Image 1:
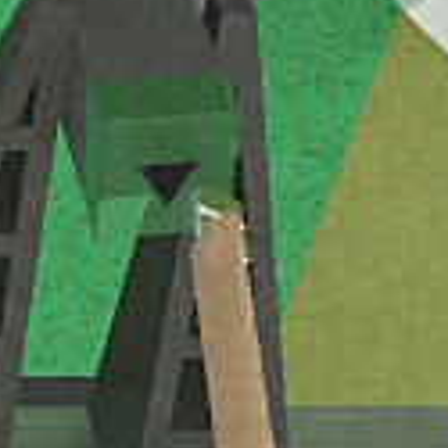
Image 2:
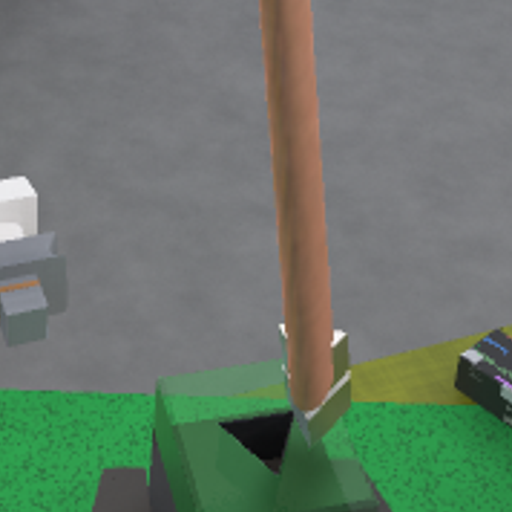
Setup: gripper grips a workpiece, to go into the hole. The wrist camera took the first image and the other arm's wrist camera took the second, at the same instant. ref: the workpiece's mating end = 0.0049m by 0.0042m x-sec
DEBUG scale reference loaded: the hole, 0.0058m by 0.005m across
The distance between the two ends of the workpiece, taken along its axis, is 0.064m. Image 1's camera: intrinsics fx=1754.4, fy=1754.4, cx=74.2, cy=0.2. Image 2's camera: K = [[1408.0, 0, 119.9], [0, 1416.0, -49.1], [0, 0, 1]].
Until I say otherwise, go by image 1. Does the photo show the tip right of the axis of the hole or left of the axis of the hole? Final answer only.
right
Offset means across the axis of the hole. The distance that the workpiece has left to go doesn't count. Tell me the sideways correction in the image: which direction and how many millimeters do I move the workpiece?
Left, 2.8 mm
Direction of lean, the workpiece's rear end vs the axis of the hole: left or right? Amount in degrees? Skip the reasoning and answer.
9° left
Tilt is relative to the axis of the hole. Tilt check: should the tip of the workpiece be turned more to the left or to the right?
left
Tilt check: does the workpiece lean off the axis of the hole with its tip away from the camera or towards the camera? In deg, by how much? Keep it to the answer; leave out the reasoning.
4° away
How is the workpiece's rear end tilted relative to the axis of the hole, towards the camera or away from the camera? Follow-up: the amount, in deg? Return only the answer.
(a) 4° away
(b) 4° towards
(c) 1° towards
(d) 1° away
b
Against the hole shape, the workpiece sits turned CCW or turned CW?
CW
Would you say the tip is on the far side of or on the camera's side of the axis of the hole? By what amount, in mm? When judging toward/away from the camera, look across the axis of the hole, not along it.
2.2 mm to the far side
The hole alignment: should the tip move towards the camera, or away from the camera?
towards
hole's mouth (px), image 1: x=168, y=178
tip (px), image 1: x=210, y=201
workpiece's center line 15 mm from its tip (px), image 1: x=225, y=311
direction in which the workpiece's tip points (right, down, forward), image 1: [-0.02, -0.53, 0.85]
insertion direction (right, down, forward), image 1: [-0.18, -0.54, 0.82]
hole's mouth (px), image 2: x=264, y=435
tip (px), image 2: x=315, y=418
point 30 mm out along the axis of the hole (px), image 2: x=307, y=128
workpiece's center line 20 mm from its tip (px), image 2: x=301, y=227
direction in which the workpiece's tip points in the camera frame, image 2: [0.13, 0.81, 0.57]
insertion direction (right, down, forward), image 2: [-0.04, 0.83, 0.55]
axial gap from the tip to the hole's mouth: 2.5 mm
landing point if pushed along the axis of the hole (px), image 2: x=312, y=440
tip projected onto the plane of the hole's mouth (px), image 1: x=203, y=184
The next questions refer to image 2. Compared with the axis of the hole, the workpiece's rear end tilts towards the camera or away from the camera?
towards
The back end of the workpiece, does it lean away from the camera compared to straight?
No
